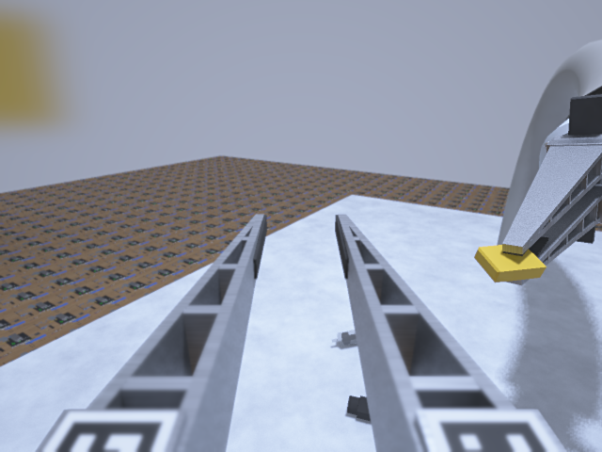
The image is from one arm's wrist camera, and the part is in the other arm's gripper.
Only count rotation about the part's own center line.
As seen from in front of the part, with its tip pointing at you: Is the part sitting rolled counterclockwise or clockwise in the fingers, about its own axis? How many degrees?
Clockwise, 18°
